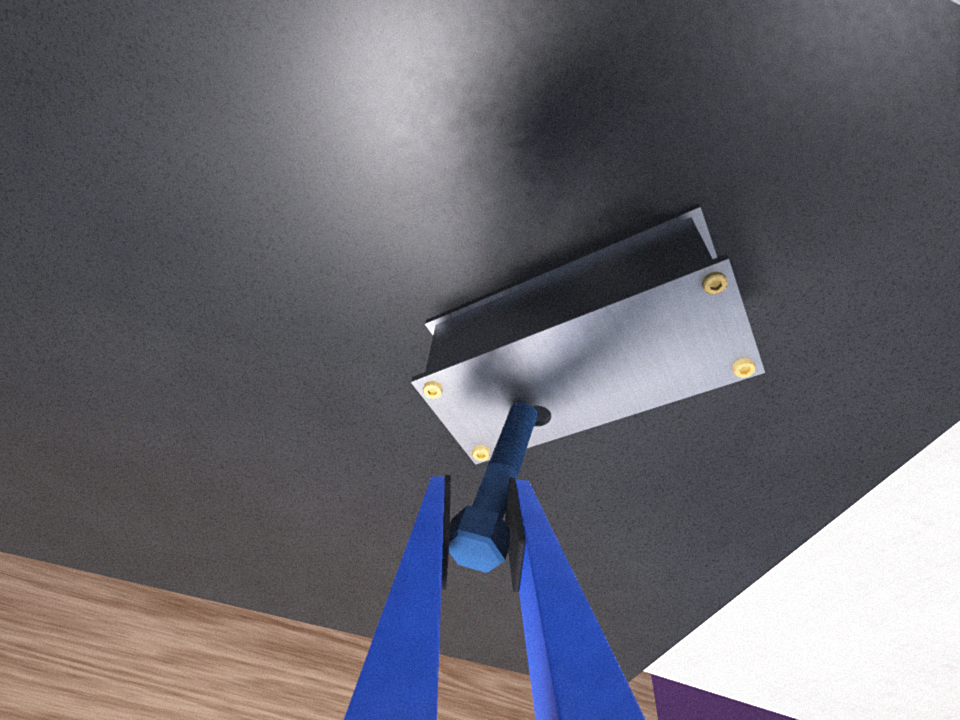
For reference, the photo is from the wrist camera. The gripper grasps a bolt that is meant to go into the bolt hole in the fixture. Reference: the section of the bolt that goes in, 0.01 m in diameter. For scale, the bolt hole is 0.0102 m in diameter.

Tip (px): [523, 412]
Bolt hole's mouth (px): [537, 416]
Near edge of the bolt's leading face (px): [523, 402]
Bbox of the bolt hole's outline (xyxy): [522, 405, 551, 426]
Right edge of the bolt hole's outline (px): [551, 416]
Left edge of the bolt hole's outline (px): [522, 416]
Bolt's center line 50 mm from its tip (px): [481, 528]
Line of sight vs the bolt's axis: 44°
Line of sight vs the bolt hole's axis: 44°
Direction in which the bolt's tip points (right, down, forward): [0.29, -0.58, 0.76]
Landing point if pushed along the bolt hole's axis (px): [523, 408]
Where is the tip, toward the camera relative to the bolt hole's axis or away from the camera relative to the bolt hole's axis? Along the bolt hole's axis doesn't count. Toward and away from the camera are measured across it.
Toward
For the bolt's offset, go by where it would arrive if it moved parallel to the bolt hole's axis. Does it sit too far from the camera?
No.
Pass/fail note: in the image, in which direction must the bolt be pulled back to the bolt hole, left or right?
Right
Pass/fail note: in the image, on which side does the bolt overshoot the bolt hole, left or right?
Left
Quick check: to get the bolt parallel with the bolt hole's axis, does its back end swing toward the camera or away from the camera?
Away
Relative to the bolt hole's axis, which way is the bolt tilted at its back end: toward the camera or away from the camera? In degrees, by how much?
Toward, 2°
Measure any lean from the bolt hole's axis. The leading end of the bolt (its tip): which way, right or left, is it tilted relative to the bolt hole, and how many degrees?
Right, 13°
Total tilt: 13°
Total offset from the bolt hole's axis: 5.9 mm
